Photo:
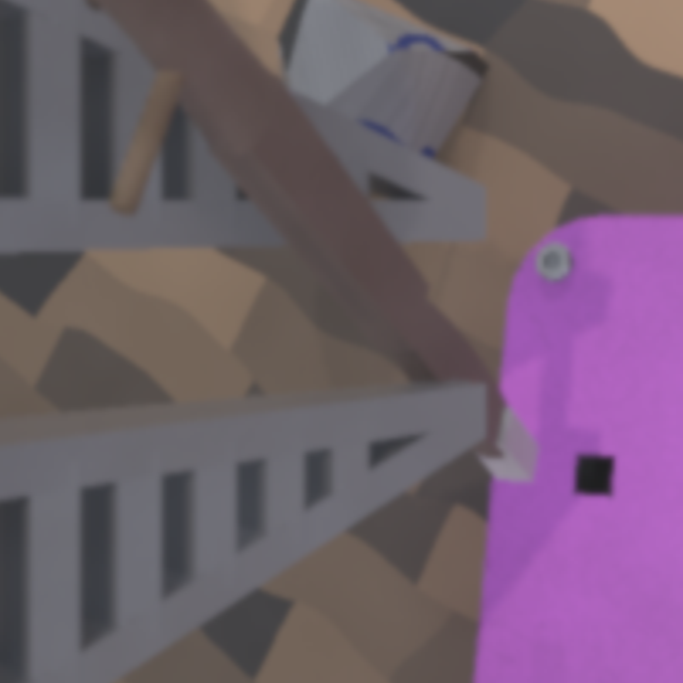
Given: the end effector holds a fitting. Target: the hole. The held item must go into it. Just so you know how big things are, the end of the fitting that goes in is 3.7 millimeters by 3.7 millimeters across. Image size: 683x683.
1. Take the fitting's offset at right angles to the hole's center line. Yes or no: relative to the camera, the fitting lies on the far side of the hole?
Yes

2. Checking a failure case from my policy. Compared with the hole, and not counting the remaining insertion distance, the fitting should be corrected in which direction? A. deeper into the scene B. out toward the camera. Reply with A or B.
B

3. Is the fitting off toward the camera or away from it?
away

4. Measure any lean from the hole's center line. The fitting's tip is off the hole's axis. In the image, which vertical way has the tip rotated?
Down

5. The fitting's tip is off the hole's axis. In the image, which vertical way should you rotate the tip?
Up

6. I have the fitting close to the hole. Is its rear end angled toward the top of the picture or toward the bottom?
Top
